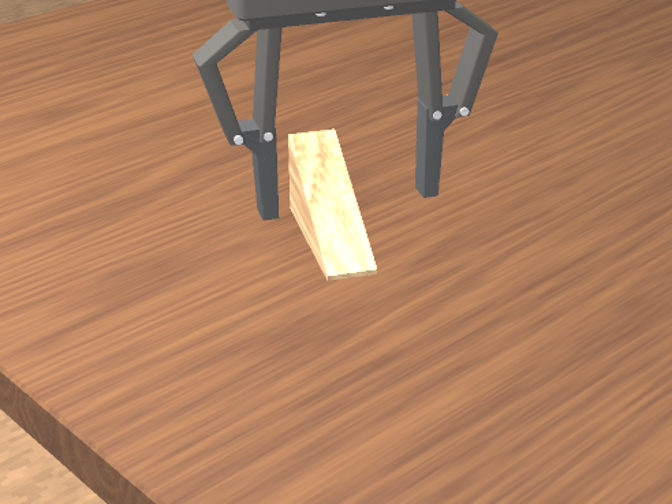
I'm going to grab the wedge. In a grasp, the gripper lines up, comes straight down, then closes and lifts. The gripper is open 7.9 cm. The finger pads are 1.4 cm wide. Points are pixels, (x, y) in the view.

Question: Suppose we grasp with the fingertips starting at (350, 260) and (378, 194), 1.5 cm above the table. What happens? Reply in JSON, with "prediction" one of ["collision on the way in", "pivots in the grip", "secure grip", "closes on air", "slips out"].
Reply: {"prediction": "slips out"}
